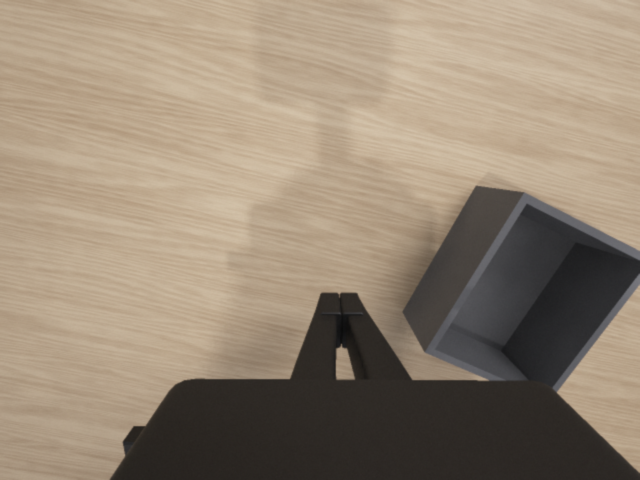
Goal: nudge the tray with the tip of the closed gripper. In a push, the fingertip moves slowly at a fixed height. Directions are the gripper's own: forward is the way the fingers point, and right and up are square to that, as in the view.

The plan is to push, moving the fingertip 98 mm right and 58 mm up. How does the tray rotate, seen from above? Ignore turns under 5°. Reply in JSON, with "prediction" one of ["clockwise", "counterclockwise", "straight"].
{"prediction": "clockwise"}
